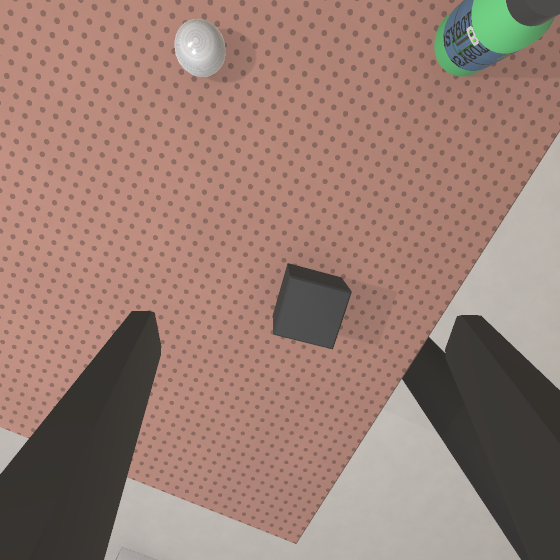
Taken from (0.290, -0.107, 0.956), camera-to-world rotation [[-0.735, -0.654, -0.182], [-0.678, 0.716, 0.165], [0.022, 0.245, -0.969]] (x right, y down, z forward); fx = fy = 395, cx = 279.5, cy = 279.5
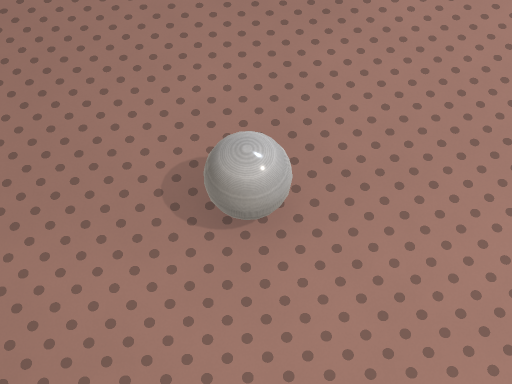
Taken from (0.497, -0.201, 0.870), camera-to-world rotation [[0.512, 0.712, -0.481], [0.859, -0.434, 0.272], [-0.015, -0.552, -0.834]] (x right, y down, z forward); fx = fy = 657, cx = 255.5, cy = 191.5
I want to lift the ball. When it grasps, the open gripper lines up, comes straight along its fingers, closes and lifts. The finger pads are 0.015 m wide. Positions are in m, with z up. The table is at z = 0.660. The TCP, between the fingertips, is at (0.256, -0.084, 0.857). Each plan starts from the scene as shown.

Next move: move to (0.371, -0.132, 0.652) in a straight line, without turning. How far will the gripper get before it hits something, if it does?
About 0.229 m

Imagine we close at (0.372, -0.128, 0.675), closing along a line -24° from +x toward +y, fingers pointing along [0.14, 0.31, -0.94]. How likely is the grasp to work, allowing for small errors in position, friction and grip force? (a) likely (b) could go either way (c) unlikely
a

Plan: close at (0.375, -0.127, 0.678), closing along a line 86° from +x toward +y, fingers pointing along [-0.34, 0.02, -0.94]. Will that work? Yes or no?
Yes

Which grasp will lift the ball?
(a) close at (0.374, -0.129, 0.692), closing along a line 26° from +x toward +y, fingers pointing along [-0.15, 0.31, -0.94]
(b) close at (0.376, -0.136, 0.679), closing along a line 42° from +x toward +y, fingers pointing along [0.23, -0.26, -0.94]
(b)

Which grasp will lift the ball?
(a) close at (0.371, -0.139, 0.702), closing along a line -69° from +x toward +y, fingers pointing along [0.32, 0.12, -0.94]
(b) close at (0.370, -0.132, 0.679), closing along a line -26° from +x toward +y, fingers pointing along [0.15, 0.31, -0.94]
(b)

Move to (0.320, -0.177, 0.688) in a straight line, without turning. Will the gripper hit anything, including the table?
No.
